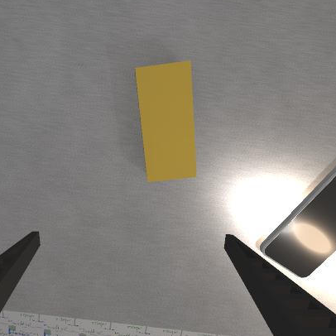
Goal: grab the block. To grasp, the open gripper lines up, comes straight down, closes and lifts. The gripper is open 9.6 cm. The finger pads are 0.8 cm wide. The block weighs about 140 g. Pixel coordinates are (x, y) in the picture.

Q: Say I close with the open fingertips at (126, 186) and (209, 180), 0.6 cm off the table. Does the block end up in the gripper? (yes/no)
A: no
